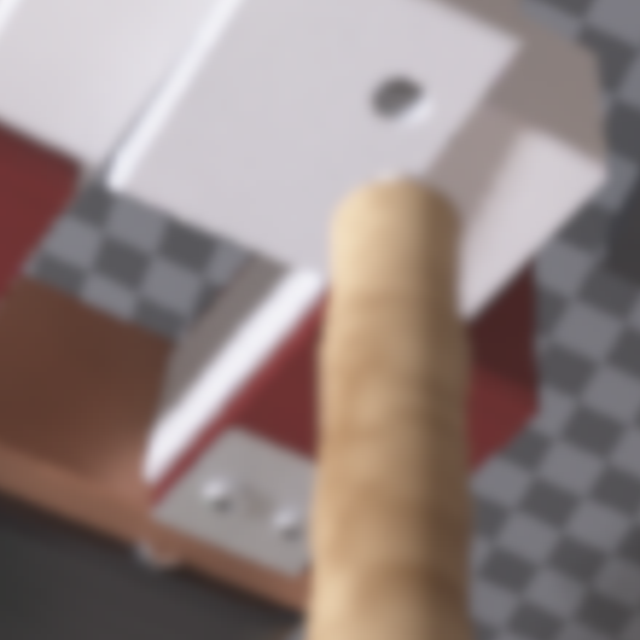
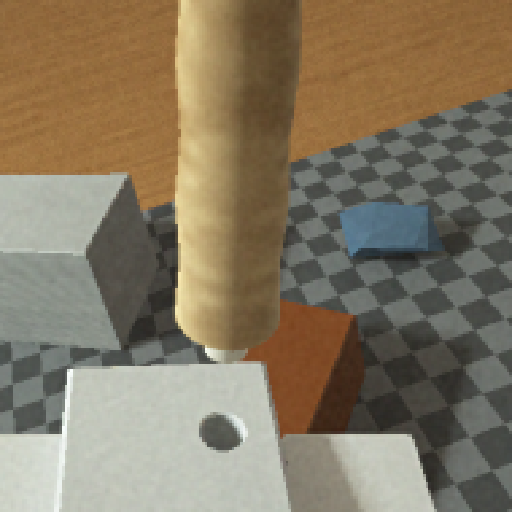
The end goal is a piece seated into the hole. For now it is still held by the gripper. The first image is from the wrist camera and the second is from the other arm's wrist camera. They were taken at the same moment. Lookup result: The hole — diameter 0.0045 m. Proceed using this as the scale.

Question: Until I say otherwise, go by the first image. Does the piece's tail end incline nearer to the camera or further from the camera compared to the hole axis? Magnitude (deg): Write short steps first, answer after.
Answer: If it were straight, the piece would be seen about 39° from end-on
It's seen about 39° from end-on
Its tail end leans 39 - 39 = 0°
So: 0°
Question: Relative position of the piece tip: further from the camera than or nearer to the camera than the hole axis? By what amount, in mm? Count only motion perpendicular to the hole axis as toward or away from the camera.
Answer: 0.0 mm
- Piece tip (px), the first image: [398, 191]
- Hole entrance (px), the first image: [400, 101]
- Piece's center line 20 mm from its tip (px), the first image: [395, 383]
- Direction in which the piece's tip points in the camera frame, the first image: [0.00, -0.53, 0.85]
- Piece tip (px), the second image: [225, 347]
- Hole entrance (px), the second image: [222, 431]
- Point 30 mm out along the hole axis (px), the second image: [232, 190]
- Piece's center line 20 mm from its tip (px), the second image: [233, 173]
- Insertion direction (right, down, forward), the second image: [0.00, 0.89, 0.45]
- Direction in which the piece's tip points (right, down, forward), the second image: [0.00, 0.89, 0.45]
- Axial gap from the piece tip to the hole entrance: 11.7 mm
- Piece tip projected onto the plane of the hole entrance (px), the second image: [222, 431]
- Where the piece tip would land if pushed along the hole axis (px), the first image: [400, 101]
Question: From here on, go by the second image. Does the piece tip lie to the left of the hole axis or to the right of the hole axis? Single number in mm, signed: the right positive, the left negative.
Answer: 0.0
